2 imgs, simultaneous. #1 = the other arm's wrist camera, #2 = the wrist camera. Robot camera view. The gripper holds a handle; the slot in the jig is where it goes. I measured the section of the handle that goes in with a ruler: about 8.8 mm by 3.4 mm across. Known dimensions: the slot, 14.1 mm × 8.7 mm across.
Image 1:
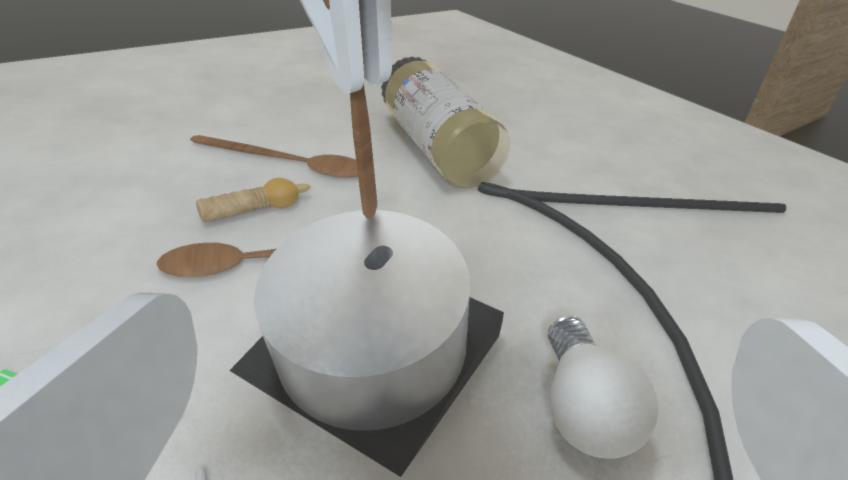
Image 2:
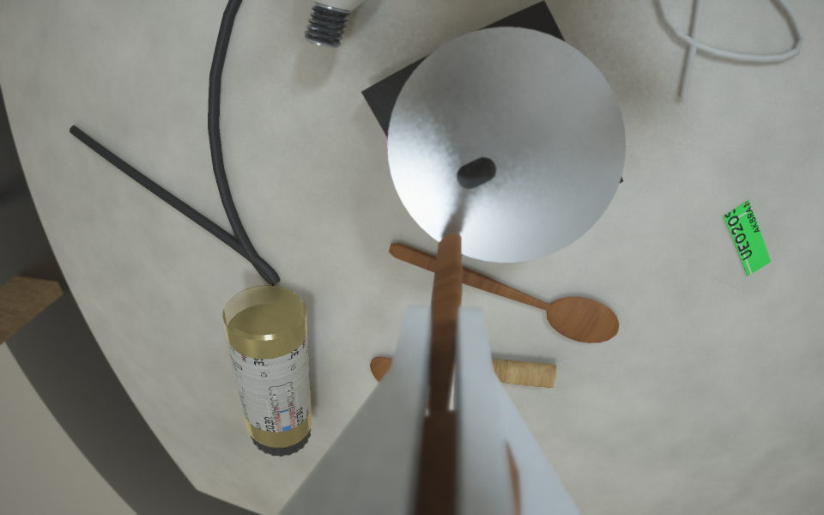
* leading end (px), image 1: (370, 215)
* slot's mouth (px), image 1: (378, 257)
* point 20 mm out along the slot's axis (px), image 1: (374, 221)
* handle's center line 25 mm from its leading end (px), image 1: (365, 169)
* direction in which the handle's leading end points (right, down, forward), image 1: [0.02, 0.70, 0.71]
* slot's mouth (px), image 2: (476, 173)
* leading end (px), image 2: (450, 237)
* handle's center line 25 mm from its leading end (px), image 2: (448, 267)
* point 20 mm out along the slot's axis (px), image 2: (479, 188)
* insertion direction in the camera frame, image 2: [0.09, -0.41, 0.91]
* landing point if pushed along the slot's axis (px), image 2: (450, 236)
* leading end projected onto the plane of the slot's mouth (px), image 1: (370, 216)

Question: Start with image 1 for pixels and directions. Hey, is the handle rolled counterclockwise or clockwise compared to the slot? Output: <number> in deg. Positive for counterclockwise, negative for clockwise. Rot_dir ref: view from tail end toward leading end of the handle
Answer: 0.0

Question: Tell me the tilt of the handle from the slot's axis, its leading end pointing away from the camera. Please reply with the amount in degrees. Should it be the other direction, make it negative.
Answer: 0.0

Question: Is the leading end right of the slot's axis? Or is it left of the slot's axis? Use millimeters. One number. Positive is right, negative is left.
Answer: -1.1

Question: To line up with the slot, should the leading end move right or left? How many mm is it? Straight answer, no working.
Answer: 1.1 mm right

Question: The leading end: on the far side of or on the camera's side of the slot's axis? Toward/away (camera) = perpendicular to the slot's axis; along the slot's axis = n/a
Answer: far side

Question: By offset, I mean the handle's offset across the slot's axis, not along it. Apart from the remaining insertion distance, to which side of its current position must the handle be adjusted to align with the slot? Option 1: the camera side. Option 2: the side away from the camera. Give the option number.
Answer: 1

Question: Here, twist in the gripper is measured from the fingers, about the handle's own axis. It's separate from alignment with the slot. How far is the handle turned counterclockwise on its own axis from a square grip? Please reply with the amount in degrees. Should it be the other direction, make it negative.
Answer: 28.5

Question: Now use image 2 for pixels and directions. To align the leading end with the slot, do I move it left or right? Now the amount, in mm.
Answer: 10.2 mm right

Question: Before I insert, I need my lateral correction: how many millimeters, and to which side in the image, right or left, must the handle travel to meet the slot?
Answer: 10.2 mm, right
